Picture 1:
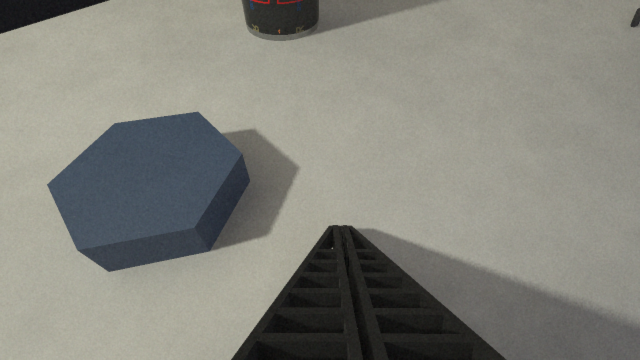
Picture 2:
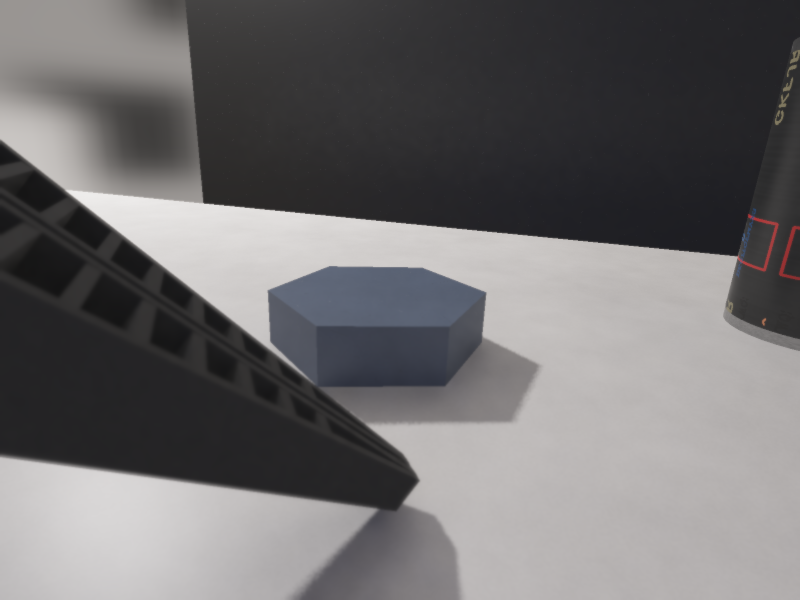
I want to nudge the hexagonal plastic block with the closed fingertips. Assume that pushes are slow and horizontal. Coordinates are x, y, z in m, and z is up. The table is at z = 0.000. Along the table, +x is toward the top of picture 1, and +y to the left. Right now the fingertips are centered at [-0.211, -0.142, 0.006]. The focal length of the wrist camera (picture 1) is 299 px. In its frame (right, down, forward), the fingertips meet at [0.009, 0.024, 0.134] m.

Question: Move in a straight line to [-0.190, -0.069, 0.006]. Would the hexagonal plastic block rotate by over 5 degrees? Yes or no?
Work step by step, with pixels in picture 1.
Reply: The push goes from [340, 234] to [188, 196].
In picture 1, it goes mostly left.
The center of mass is at [158, 182]. Projected to the push's height, it's at [162, 188].
The push's line passes through the center of mass.
Pushing left, through the center of mass, slides it with almost no turn.
Answer: No

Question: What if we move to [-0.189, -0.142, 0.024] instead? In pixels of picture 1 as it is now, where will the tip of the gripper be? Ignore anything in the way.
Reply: [340, 170]

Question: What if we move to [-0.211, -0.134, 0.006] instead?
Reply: [320, 234]
